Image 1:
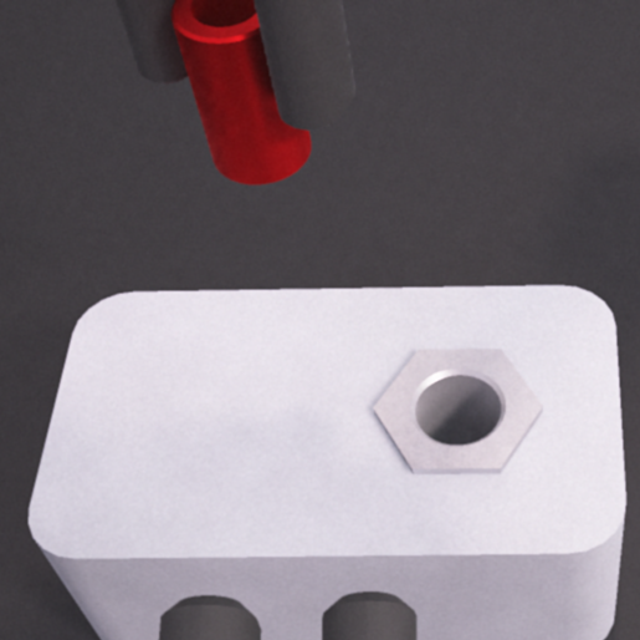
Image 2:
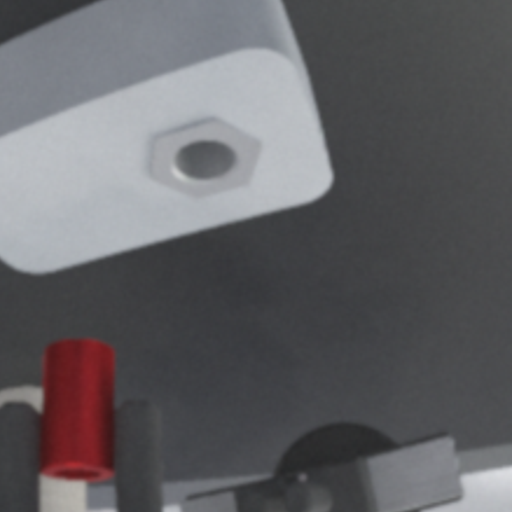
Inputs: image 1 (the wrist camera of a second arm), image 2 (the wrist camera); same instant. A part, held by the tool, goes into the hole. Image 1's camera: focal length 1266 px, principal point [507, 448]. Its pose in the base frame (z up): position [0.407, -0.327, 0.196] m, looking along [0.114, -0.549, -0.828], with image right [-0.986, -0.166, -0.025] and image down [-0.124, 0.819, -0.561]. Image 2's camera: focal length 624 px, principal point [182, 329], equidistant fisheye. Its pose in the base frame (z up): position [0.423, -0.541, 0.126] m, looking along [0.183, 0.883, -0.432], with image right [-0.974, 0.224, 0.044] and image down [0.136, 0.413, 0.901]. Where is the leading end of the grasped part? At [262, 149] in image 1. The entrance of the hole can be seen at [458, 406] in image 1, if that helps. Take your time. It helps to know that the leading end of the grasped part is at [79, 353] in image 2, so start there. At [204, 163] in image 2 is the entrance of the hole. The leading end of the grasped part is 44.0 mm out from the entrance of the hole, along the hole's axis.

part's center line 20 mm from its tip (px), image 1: [230, 21]
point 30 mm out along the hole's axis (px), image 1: [445, 276]
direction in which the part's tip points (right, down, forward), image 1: [0.03, 0.56, 0.83]
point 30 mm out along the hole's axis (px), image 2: [214, 281]
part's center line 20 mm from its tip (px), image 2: [77, 460]
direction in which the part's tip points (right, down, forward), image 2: [-0.04, -0.90, 0.43]
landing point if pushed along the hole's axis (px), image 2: [87, 167]
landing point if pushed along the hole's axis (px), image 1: [312, 357]
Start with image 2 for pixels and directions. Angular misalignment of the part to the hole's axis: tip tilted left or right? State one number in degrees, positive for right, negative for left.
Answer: 0
